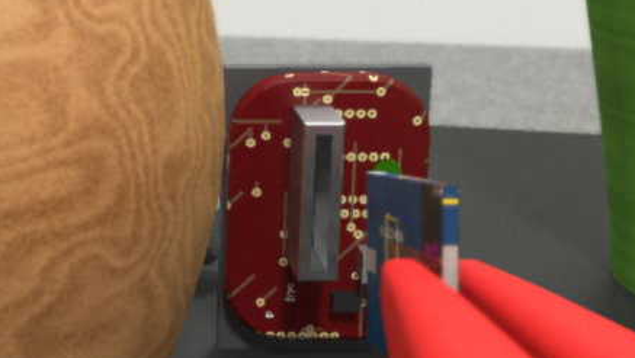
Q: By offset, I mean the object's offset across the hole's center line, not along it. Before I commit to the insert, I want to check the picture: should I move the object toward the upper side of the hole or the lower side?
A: Move it toward the lower side in the picture.
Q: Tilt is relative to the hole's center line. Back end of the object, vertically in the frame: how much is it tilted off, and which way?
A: 13.2°, up
